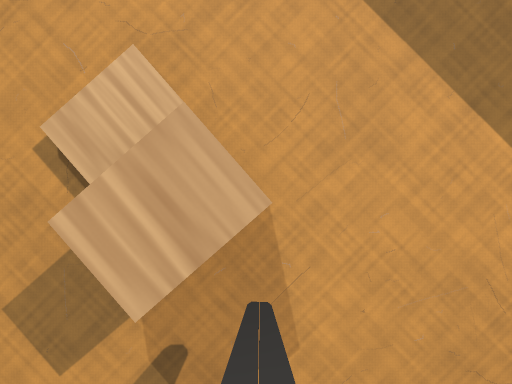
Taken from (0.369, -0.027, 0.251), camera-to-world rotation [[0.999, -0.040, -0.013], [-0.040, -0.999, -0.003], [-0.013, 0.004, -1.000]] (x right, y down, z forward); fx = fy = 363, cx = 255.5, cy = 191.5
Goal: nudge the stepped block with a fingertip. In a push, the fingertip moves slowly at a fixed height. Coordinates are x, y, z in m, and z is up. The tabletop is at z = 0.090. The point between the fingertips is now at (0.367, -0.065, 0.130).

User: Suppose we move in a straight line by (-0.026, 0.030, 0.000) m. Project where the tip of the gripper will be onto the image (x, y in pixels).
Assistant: (179, 218)

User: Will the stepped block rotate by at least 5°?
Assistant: No
